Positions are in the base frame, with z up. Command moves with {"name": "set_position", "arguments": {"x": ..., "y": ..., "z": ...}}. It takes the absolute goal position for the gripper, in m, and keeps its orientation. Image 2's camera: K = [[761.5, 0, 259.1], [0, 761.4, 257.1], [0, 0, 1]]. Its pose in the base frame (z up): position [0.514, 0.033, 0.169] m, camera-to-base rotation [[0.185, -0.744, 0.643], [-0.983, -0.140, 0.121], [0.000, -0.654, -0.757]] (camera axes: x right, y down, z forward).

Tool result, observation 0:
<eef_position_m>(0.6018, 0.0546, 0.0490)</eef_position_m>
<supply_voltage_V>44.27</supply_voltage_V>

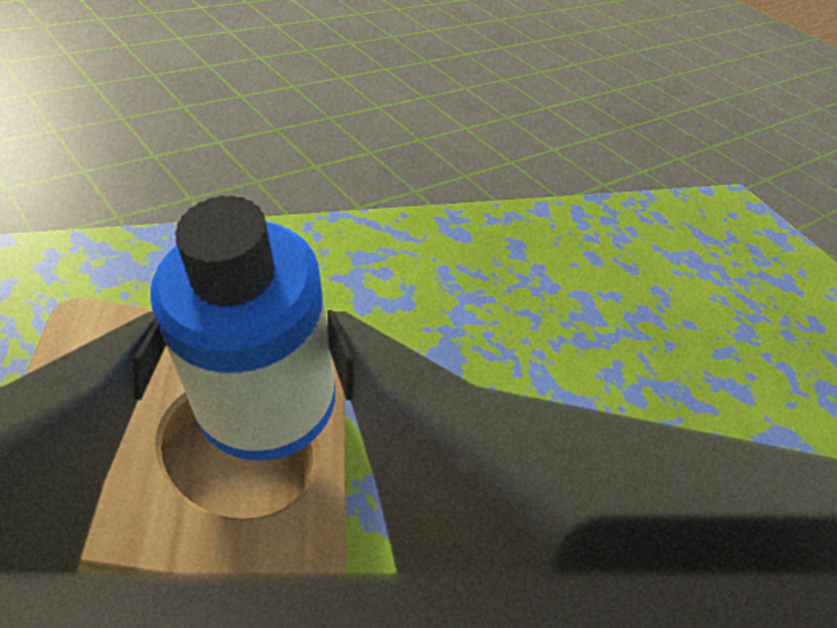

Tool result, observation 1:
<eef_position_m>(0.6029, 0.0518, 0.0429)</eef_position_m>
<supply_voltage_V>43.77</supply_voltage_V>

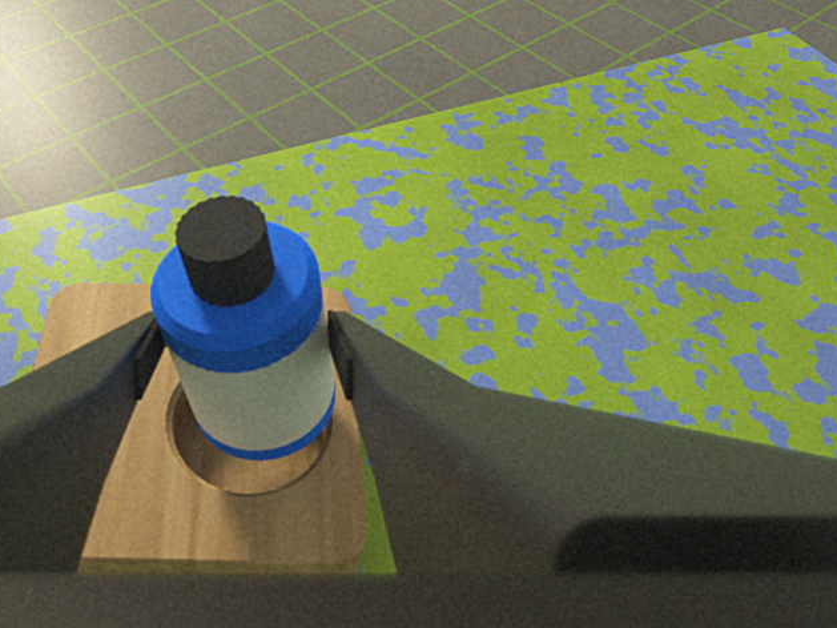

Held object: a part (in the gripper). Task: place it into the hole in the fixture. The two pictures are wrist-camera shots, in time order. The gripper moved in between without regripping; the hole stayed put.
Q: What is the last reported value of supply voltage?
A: 43.77 V

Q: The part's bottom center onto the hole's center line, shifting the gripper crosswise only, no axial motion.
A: {"name": "set_position", "arguments": {"x": 0.6004, "y": 0.0551, "z": 0.0429}}

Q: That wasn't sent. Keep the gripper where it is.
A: {"name": "set_position", "arguments": {"x": 0.6029, "y": 0.0518, "z": 0.0429}}

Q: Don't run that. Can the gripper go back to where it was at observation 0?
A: {"name": "set_position", "arguments": {"x": 0.6018, "y": 0.0546, "z": 0.0490}}
